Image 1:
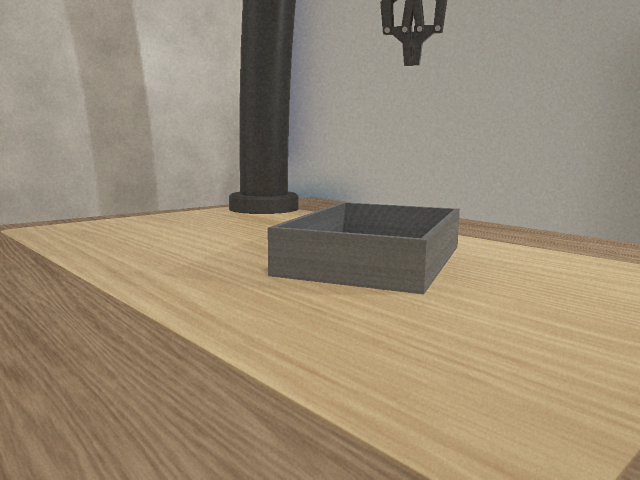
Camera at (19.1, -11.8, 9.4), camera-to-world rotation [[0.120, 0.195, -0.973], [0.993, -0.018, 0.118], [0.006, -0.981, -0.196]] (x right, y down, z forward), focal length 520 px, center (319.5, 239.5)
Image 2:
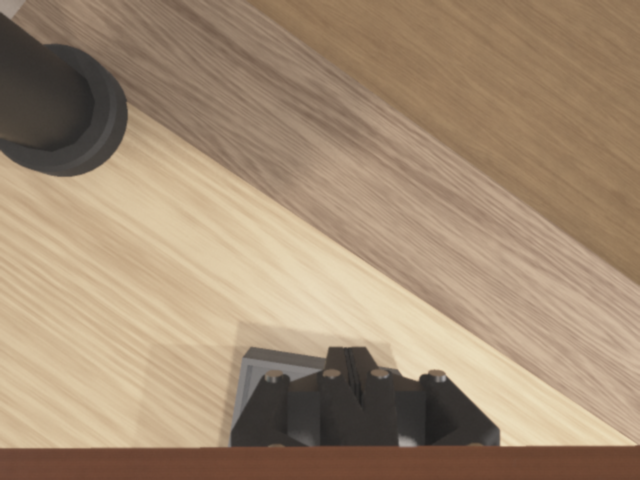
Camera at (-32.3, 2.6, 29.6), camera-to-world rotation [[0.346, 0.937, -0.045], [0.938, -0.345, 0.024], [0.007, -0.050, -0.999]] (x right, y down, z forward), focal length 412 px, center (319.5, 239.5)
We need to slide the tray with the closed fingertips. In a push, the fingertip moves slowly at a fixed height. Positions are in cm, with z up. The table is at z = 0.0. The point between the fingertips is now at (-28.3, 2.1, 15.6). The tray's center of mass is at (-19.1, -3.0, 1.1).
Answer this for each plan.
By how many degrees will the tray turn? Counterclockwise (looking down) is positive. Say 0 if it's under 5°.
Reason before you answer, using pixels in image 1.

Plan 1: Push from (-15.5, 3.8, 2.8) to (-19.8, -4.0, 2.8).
Center of mass: (374, 246)
Path: (479, 231) to (360, 223)
Looking along the push, its line passes 0.1 cm right of the center of mass.
That leaves almost no lever to turn it.
Answer: 0
